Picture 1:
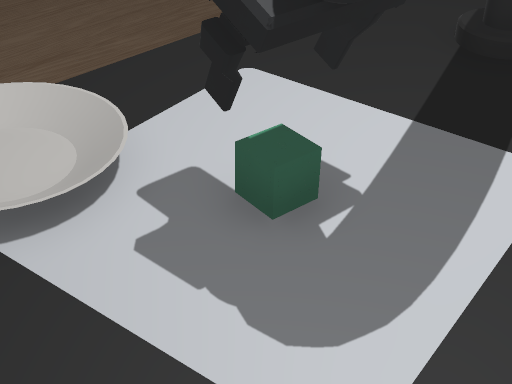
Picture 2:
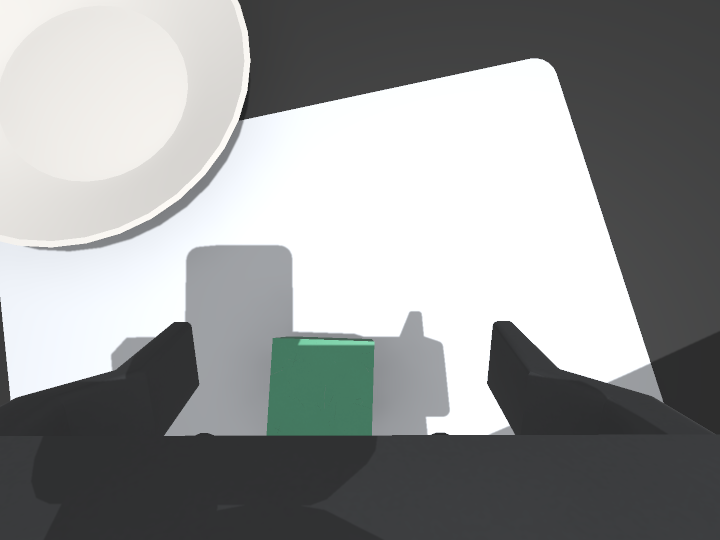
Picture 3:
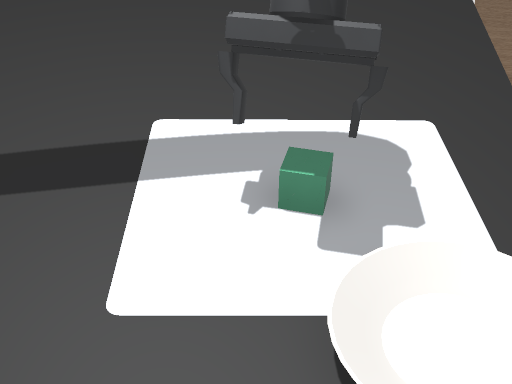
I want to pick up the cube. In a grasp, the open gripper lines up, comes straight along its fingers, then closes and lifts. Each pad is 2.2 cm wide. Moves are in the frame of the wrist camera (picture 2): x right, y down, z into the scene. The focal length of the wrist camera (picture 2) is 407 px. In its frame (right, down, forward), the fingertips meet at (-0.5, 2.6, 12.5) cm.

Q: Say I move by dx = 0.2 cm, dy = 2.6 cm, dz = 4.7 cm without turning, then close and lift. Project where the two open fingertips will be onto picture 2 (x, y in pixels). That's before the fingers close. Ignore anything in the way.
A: (244, 393) and (458, 392)

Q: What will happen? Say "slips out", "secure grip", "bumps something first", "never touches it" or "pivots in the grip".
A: secure grip
